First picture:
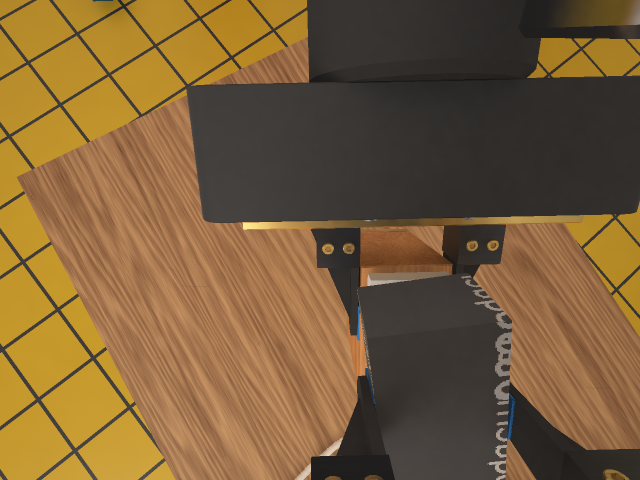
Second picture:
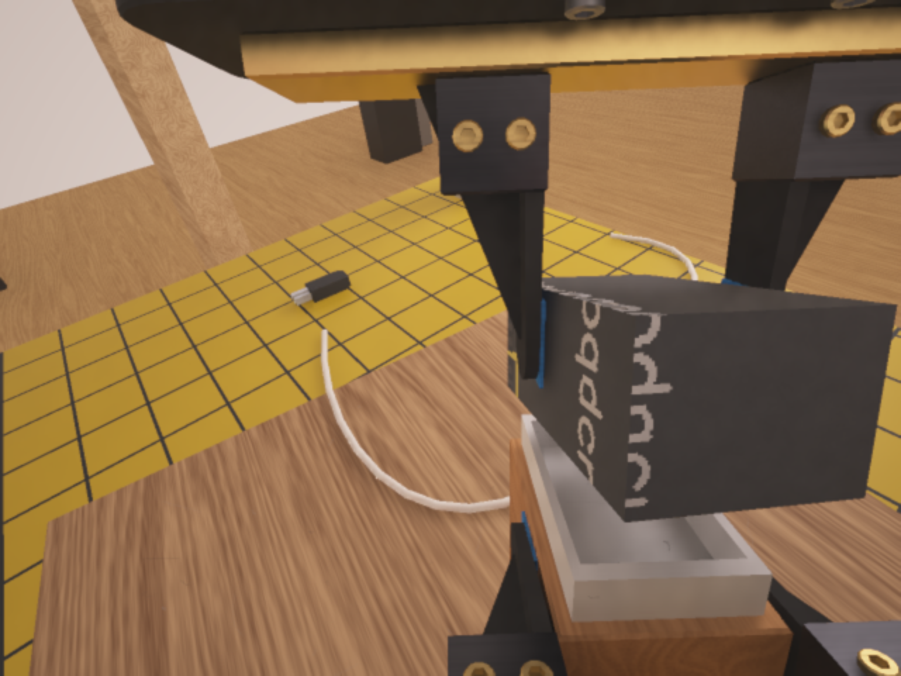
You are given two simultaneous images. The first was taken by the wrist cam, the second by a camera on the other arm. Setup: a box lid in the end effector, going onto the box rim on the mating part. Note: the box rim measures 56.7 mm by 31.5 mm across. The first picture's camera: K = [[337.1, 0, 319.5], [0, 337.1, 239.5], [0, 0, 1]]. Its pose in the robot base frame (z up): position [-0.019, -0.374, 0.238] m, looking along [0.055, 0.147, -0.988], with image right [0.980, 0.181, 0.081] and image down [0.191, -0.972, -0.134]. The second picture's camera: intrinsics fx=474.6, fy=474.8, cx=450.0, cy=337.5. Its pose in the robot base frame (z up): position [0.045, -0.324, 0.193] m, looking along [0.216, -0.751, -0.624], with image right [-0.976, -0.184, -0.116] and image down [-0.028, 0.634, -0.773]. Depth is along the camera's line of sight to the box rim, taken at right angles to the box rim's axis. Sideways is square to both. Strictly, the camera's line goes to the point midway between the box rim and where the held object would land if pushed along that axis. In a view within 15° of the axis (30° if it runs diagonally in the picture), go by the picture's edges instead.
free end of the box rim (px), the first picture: [409, 347]
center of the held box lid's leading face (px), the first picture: [416, 356]
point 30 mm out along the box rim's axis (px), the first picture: [435, 398]
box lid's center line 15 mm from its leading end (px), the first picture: [429, 388]
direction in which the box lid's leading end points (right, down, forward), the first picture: [0.01, -0.34, 0.94]
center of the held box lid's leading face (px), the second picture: [633, 426]
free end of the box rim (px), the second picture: [614, 473]
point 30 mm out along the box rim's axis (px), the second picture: [624, 342]
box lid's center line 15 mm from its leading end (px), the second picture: [638, 352]
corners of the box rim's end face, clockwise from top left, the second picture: [521, 415], [637, 410], [772, 574], [574, 581]
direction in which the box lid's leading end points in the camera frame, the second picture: [0.02, 0.98, 0.20]
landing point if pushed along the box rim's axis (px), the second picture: [628, 486]
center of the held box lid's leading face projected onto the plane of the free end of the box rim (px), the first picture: [406, 336]
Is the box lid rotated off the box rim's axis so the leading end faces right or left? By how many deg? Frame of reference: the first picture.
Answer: 4 degrees right
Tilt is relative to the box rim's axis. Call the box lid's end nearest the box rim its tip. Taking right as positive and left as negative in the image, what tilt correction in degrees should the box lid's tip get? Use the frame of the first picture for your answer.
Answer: -4°
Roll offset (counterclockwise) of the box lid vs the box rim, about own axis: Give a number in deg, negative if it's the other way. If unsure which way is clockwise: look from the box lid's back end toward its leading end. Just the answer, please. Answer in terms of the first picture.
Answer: 8
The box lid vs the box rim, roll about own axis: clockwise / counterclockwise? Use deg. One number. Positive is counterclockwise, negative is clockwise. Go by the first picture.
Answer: 8
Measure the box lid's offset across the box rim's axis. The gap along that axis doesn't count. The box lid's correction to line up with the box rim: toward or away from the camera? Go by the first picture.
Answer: Away
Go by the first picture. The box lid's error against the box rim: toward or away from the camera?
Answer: Toward
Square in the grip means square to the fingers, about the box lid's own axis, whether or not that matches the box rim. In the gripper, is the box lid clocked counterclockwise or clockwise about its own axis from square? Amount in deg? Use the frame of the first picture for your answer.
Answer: 8 degrees counterclockwise
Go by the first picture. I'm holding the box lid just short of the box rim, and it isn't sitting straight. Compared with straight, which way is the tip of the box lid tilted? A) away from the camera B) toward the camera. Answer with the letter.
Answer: B
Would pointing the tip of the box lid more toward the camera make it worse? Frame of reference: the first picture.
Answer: Yes
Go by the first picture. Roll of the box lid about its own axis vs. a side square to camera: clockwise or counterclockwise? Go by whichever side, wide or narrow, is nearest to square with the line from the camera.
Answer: clockwise
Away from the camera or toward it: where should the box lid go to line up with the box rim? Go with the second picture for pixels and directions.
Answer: Away from it
